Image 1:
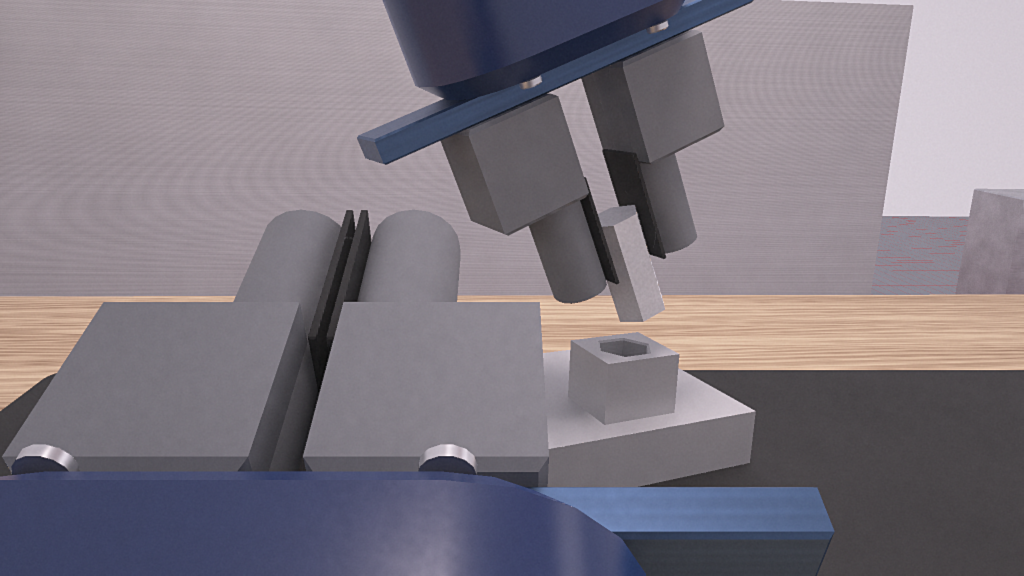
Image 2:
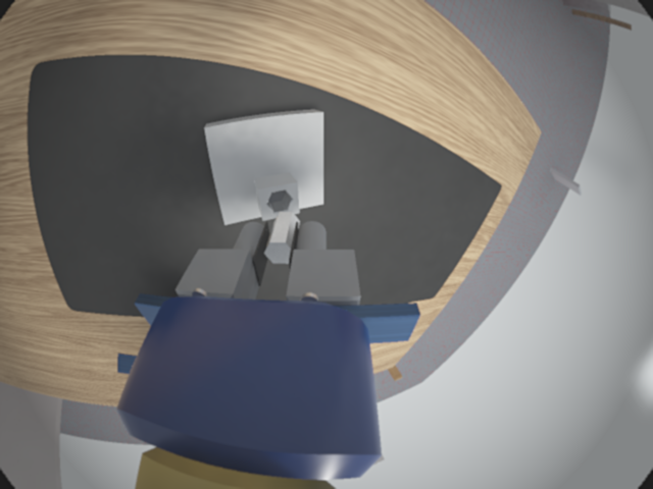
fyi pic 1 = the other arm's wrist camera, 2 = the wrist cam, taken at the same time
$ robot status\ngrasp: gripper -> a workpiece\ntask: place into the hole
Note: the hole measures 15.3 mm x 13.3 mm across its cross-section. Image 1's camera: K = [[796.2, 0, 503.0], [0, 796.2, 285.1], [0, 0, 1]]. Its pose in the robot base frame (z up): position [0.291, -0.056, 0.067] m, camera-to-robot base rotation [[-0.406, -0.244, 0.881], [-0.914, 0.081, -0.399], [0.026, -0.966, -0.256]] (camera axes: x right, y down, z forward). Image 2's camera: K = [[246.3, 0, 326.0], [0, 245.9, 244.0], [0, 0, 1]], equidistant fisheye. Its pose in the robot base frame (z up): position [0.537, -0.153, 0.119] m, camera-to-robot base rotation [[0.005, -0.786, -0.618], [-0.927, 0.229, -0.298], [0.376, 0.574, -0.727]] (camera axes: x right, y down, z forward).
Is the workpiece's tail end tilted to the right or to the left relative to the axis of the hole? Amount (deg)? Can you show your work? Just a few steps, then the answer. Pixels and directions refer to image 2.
Tip at (287, 221)
20 mm back along its center line: (281, 243)
If it were straight, that would be at (297, 242)
The difference has a component of 14.3 px to the left
At about 2.05 px/mm, that's 14.3 / 2.05 = 7.0 mm
Its tail end leans asin(7.0 / 20) = 20° that way, so its tip points to the right
Answer: left, 20°

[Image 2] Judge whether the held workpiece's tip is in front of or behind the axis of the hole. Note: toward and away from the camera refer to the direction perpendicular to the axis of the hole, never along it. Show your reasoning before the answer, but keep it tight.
Image 2: tip at (287, 221), hole at (279, 201)
Image 1: tip at (641, 309), hole at (624, 347)
Let g be the gap along the axis, d the offset away from image 2's camera, and s the offset to the right in image 2
s ≈ -1.4 mm
In image 2 it looks 11.5 mm out along the axis: 0.49 g + 0.87 d + 0.01 s = 11.5
In image 1 it looks 10.4 mm out along the axis: 0.95 g - 0.2 d + 0.25 s = 10.4
Solving: g = 12.6 mm, d = 6.1 mm
Answer: behind

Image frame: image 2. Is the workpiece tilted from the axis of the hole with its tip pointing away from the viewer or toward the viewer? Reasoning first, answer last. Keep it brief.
Tip at (287, 221)
20 mm back along its center line: (281, 243)
If it were straight, that would be at (297, 242)
The difference has a component of 4.5 px toward the viewer
At about 1.6 px/mm, that's 4.5 / 1.6 = 2.8 mm
Its tail end leans asin(2.8 / 20) = 8° that way, so its tip points away from the viewer
Answer: away
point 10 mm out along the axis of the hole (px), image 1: (626, 312)
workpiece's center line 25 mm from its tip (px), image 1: (615, 226)
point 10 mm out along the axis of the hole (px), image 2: (283, 209)
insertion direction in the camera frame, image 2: [-0.38, -0.57, 0.73]
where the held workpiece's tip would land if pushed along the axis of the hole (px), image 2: (281, 210)
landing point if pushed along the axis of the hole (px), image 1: (638, 353)
